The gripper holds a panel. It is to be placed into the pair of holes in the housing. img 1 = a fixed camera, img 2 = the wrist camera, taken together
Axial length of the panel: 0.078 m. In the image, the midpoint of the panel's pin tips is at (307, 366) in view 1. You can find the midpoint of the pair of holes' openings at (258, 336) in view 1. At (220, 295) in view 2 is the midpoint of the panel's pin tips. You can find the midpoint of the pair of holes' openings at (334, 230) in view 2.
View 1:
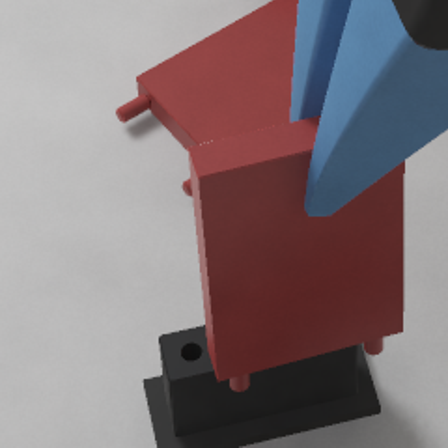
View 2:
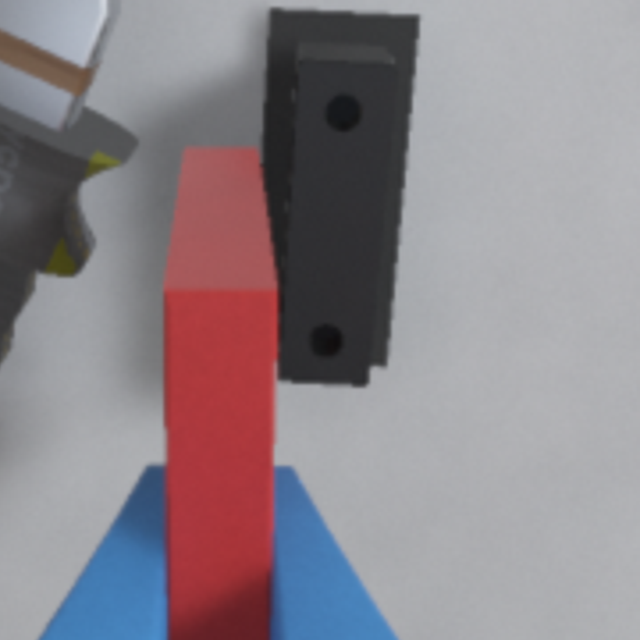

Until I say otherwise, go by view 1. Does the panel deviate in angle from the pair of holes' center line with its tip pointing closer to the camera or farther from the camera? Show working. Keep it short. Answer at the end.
Tip at (307, 366)
50 mm back along its center line: (300, 226)
If it were straight, that would be at (304, 235)
The difference has a component of 9.7 px farther from the camera
At about 3.87 px/mm, that's 9.7 / 3.87 = 2.5 mm
Its back end leans asin(2.5 / 50) = 3° that way, so its tip points closer to the camera
Answer: closer
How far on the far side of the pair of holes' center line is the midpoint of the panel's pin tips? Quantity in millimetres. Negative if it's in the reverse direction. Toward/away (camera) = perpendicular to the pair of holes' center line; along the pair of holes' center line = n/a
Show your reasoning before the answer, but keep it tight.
View 1: tip at (307, 366), pair of holes at (258, 336)
View 2: tip at (220, 295), pair of holes at (334, 230)
Let g be the gap along the axis, d the offset away from view 1's camera, and s the offset to the right in view 1
s ≈ 11.0 mm
In view 1 it looks -7.5 mm out along the axis: 0.55 g + 0.83 d - 0.02 s = -7.5
In view 2 it looks -16.3 mm across the axis (right is positive): 0.93 d - 0.37 s = -16.3
Solving: g = 6.6 mm, d = -13.2 mm
Answer: -13.2
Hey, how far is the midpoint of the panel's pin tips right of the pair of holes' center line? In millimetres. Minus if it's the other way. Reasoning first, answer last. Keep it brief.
Tip at (307, 366), pair of holes at (258, 336)
Gap along the axis ≈ 6.7 mm
Pushed straight in, it lands at (307, 382)
Its miss has a component of 47.8 px right
Scale that way ≈ 4.32 px/mm
Offset = 47.8 / 4.32 = 11.1 mm
Answer: 11.1
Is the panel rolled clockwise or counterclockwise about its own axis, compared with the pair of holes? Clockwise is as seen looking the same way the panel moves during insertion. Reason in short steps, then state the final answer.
Across its tip, its midline runs from (230, 387) to (382, 346)
Matched to the pair of holes, that would run from (229, 384) to (383, 348)
So it's rolled about 2° counterclockwise
Answer: counterclockwise
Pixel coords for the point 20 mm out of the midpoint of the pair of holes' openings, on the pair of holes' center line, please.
(255, 287)
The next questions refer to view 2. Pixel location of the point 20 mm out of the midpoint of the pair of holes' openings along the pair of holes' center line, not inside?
(338, 265)
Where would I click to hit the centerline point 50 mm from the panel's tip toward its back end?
(219, 423)
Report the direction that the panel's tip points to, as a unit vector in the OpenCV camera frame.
[0.01, -0.37, 0.93]
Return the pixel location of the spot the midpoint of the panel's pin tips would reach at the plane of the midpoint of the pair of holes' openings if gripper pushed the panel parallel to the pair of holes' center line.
(222, 283)
